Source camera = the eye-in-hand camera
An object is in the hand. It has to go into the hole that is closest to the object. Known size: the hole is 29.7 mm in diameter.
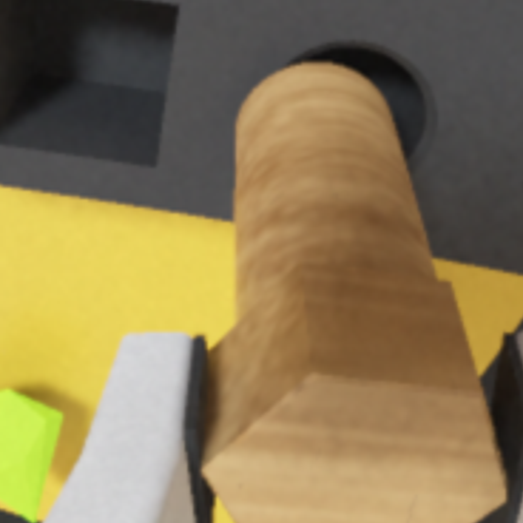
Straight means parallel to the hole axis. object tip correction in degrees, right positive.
4.1

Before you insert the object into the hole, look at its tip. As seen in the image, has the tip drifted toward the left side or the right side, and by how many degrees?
The left side, 4.1 degrees

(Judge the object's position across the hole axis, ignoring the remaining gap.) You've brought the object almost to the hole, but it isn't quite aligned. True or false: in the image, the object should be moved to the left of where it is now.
False
